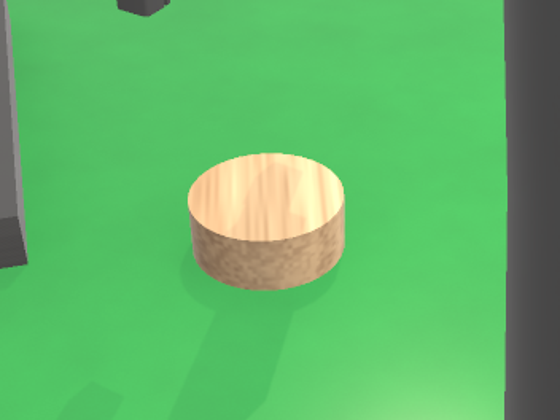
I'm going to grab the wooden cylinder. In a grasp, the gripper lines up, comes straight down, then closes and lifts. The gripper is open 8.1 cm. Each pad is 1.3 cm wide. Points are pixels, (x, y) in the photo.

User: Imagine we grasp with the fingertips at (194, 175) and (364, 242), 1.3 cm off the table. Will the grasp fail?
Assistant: No
